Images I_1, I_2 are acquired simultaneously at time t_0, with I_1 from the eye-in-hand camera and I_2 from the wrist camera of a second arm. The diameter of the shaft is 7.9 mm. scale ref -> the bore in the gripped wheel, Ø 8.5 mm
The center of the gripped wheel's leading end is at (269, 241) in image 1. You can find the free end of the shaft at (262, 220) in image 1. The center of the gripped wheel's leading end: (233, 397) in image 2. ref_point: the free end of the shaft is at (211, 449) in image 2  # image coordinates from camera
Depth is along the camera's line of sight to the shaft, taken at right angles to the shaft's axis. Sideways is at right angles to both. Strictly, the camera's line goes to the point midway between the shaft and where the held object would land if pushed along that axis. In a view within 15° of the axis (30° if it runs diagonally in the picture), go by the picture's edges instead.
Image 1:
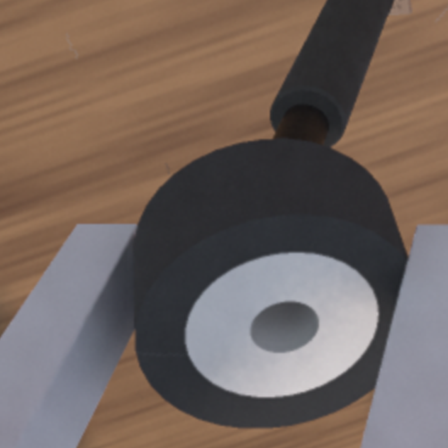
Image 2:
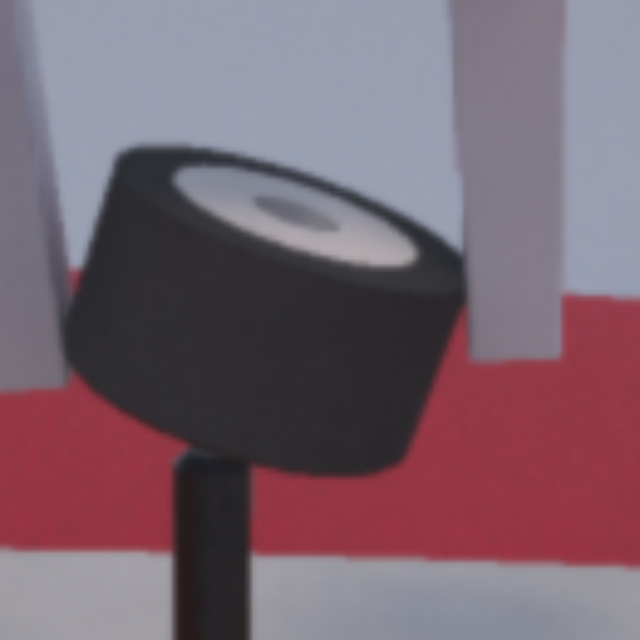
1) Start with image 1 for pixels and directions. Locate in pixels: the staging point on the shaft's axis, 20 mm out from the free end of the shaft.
(226, 302)
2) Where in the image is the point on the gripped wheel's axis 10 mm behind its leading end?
(277, 283)
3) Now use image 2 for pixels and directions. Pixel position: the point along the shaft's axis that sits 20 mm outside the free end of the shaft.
(211, 248)
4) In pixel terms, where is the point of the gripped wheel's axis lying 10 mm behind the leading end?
(265, 303)
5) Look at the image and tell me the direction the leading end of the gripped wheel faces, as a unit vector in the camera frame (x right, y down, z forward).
[-0.28, 0.81, 0.52]
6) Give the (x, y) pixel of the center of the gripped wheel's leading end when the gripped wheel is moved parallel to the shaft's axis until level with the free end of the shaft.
(233, 451)
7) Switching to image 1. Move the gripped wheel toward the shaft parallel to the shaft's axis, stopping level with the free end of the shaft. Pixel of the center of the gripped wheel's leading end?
(278, 221)
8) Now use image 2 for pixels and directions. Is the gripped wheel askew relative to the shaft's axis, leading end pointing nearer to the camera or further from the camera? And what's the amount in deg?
further, 6°
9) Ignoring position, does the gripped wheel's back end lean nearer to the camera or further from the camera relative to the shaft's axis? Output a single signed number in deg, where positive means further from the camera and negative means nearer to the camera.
-6
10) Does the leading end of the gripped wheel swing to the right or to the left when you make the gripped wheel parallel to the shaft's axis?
right
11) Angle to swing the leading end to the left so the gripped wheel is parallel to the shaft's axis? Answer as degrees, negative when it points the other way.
-18
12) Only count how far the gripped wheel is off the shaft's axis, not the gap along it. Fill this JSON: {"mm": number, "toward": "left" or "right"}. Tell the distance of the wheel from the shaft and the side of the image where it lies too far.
{"mm": 2.1, "toward": "right"}
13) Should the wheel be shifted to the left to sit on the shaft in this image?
Yes
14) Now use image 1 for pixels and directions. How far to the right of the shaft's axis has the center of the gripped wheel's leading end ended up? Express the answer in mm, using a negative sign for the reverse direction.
2.0
